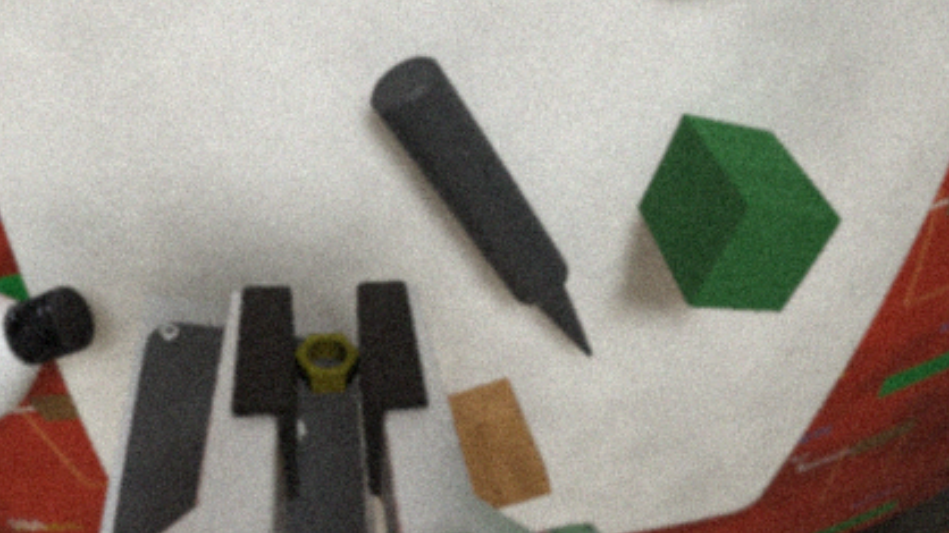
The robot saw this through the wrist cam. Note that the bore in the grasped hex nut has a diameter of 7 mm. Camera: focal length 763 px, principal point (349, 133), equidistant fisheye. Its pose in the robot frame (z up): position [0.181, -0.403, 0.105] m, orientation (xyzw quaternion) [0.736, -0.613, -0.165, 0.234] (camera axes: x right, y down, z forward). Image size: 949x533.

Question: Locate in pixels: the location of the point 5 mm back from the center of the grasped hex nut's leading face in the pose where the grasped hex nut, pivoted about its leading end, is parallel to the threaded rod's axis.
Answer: (332, 354)
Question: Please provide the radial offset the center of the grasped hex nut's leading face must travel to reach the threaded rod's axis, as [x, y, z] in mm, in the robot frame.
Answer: [0.0, 3.0, -5.4]
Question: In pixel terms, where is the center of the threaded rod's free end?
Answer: (290, 426)
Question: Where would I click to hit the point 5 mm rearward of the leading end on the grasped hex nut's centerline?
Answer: (327, 353)
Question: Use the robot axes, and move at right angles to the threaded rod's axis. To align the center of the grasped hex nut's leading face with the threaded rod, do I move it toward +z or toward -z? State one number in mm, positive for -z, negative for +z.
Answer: 5.4
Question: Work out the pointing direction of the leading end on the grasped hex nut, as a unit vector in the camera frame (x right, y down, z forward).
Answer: [0.00, 0.86, 0.52]
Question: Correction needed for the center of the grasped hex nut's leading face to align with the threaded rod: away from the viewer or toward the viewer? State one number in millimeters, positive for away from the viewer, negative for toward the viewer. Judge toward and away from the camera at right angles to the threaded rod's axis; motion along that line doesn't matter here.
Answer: 4.6
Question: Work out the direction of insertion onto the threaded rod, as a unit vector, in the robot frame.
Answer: [-1.00, 0.00, 0.00]
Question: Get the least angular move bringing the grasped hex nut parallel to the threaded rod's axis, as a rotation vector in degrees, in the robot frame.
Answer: [0, -2, -11]
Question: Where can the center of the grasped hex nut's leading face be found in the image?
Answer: (327, 372)
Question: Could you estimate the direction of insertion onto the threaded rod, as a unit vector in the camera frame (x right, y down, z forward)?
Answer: [-0.19, 0.83, 0.53]
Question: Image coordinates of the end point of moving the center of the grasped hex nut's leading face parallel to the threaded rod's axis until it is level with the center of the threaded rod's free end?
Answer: (305, 450)
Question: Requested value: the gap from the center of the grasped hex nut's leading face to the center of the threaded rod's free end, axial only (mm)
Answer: 25.1
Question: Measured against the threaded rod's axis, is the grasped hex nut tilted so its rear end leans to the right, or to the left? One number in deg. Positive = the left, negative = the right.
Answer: 11
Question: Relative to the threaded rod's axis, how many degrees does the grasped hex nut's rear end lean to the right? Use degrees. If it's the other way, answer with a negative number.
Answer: -11
